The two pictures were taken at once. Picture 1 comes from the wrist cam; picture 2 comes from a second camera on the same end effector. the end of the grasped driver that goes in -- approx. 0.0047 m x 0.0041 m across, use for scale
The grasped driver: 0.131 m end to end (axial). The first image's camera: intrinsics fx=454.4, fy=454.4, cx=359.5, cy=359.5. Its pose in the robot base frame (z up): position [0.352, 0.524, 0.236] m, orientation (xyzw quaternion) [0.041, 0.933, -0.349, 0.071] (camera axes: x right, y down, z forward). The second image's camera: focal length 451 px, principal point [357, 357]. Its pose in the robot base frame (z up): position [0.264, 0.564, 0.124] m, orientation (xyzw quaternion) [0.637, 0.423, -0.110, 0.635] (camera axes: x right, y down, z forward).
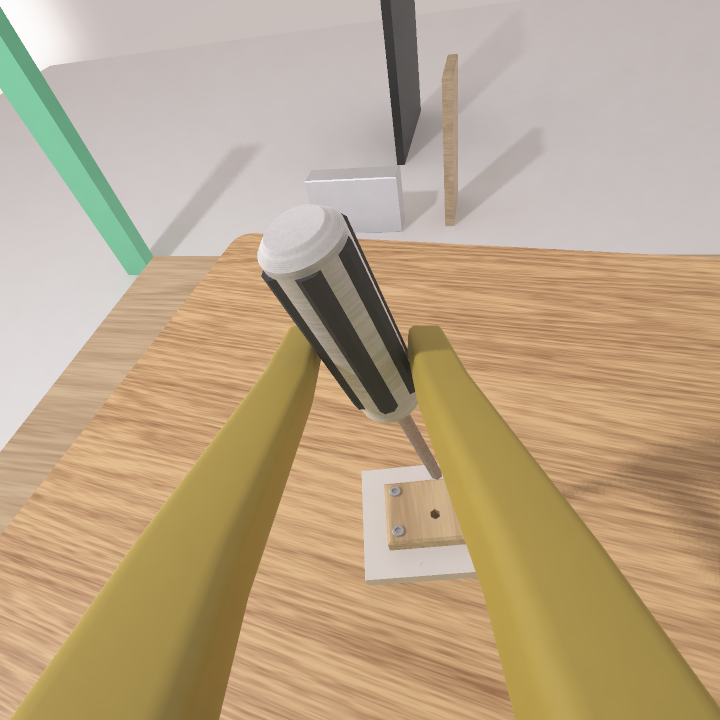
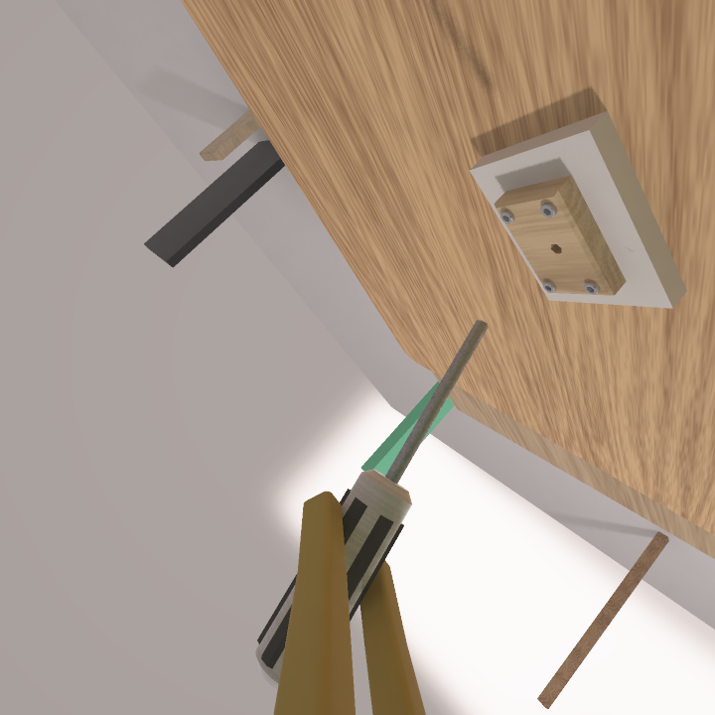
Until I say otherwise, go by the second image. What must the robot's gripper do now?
Tilt the grasped driver's rear end 11° to the left and 3° toward the viewer, pivoting on its tip. Shift the grasped driver 1.8 mm to the right and 1.3 mm away from the viewer. Then guide it straight in.
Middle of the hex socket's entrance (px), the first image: [435, 514]
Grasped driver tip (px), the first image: [436, 474]
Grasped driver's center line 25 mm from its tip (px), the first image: [422, 449]
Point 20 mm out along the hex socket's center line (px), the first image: [433, 496]
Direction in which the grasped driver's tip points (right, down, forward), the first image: [0.34, 0.57, 0.75]
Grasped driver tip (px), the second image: [482, 322]
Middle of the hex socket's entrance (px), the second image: [556, 248]
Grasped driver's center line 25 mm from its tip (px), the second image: [447, 383]
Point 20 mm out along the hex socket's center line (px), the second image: [522, 286]
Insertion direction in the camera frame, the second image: [0.68, -0.72, 0.17]
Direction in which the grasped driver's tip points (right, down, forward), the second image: [0.52, -0.84, 0.14]
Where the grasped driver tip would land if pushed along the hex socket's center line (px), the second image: [553, 244]
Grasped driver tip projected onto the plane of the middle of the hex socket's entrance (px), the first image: [439, 513]
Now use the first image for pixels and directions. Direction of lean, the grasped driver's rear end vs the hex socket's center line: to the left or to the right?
Left
